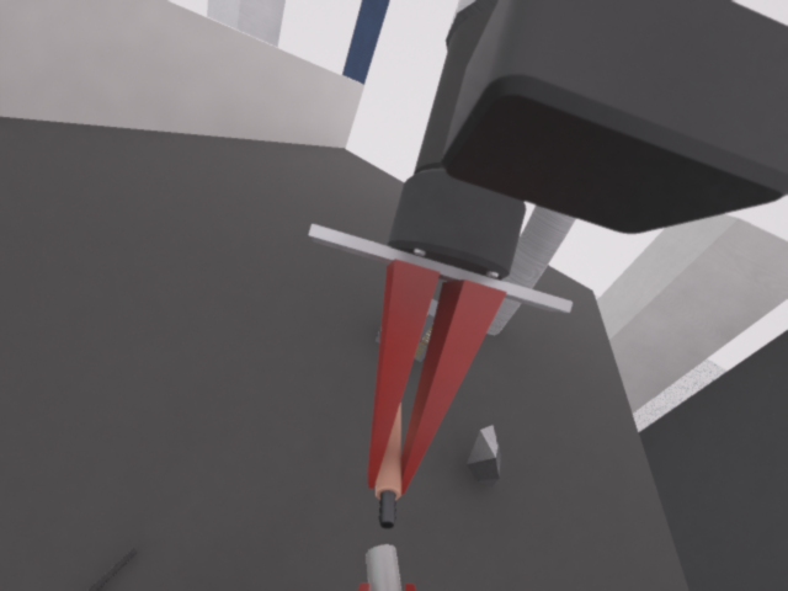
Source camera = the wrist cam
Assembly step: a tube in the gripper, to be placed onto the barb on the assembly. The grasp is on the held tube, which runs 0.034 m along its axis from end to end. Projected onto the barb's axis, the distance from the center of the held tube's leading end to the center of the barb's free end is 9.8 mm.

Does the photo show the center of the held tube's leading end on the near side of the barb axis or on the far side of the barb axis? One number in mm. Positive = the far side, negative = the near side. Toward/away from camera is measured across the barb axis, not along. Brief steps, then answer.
Leading end at [380, 550], barb at [387, 525]
Gap along the axis ≈ 9.8 mm
Pushed straight on, it lands at [381, 523]
Its miss has a component of 1.8 px to the near side
Scale that way ≈ 1.34 px/mm
Offset = 1.8 / 1.34 = 1.3 mm
Final answer: -1.3
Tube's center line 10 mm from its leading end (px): [384, 584]
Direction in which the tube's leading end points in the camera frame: [-0.17, -0.53, 0.83]
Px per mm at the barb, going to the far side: 1.3
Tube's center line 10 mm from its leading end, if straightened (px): [379, 583]
